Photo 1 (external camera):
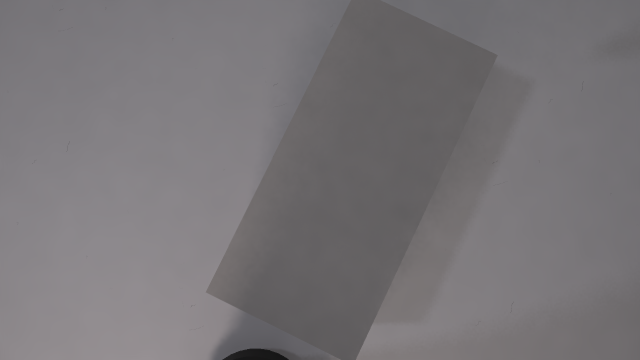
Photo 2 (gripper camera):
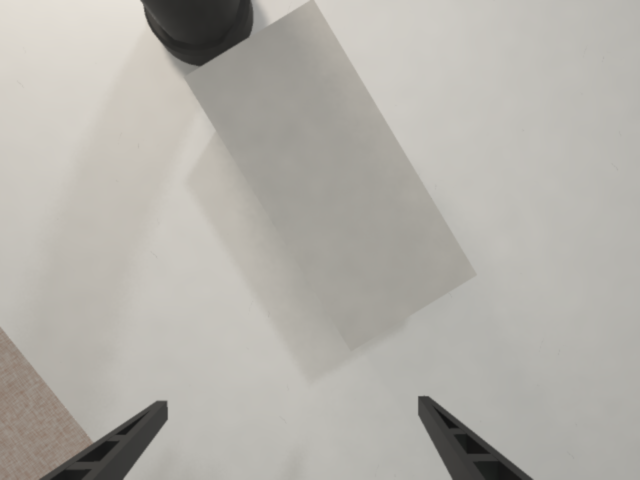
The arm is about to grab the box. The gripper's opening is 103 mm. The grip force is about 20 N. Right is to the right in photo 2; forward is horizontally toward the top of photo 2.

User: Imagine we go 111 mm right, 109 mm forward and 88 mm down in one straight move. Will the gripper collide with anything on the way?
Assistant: Yes.
